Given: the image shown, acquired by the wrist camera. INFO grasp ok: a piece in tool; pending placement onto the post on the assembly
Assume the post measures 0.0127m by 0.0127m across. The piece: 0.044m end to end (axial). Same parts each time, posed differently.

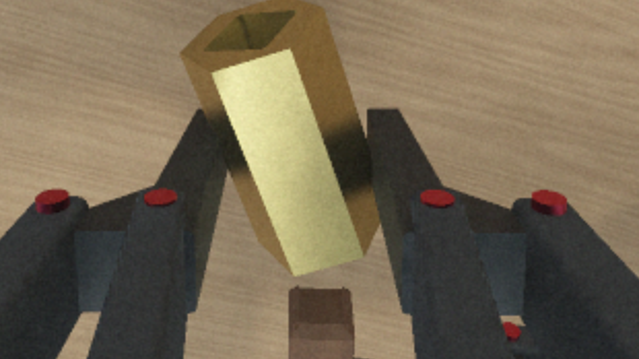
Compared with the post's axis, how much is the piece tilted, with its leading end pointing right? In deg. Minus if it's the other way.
18

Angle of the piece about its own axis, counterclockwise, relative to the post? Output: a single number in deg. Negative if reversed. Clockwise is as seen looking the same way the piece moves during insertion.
-26
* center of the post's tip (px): [321, 305]

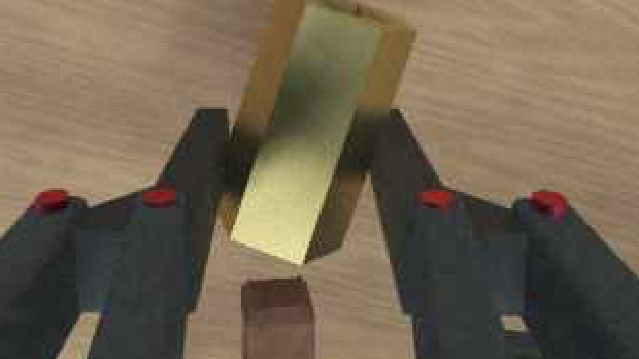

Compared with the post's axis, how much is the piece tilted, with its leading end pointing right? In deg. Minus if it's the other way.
-18

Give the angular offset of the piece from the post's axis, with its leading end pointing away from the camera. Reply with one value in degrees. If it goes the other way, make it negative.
-3

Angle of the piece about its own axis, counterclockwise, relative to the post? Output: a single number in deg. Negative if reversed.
15
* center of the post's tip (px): [277, 292]

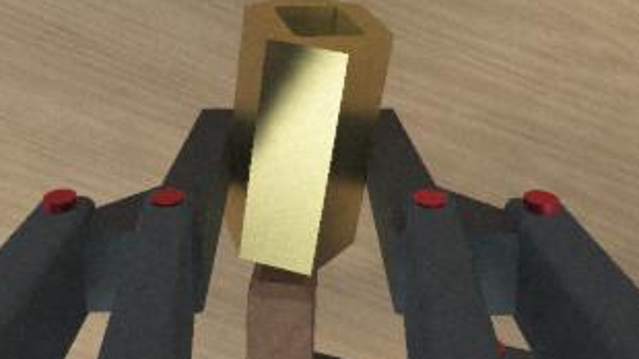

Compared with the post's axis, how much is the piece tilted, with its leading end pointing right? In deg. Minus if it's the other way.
-5

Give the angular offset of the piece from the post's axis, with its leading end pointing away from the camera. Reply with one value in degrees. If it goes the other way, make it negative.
7

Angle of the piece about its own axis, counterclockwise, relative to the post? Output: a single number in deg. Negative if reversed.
26
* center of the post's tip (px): [284, 269]

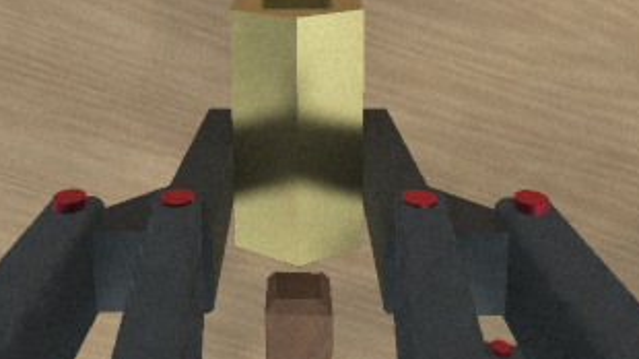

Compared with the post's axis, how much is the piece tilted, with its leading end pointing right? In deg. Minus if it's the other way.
0

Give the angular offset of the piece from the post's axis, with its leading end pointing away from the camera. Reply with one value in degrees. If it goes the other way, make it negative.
0

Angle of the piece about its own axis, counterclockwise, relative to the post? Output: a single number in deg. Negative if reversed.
0
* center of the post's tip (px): [298, 285]

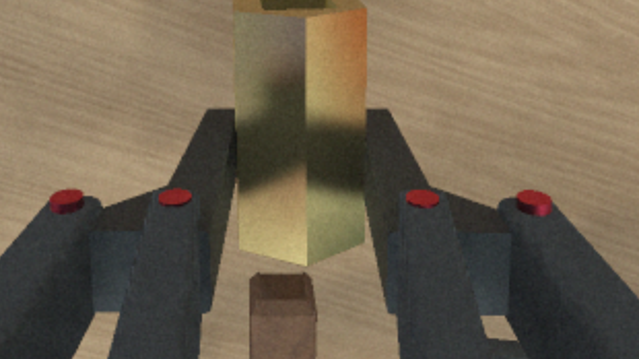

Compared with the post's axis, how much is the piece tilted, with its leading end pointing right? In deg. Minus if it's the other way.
2

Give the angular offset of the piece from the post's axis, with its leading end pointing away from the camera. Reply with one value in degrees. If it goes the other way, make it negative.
-1

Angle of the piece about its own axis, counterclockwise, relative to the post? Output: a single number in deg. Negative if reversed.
2
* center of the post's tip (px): [282, 286]

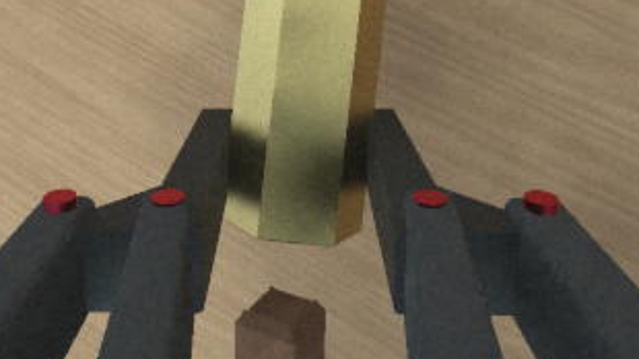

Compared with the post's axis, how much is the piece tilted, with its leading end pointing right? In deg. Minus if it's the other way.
-6

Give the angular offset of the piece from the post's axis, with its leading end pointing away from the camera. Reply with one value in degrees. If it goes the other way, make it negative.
-11

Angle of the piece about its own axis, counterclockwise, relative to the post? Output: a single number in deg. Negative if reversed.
1
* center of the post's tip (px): [281, 305]

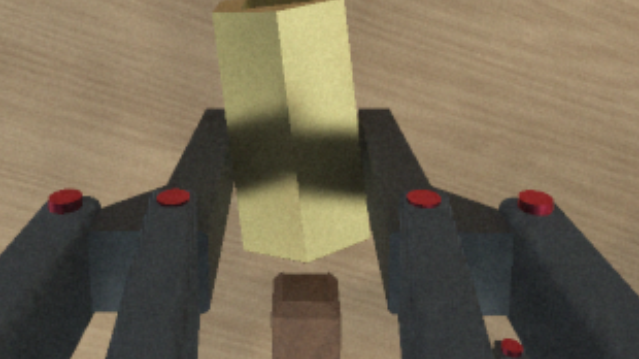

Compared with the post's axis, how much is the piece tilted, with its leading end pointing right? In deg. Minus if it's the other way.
6

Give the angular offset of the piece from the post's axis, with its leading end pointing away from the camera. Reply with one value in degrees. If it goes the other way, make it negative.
-4

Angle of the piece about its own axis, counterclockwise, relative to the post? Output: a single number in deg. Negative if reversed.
0
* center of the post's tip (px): [305, 287]

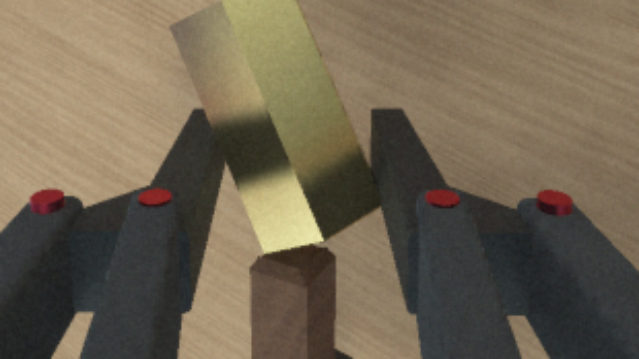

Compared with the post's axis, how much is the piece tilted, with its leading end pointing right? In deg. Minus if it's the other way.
23

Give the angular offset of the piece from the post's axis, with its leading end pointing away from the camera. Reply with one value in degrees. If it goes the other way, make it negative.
-13

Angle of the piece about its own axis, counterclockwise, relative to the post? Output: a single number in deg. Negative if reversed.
29
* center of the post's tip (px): [293, 252]
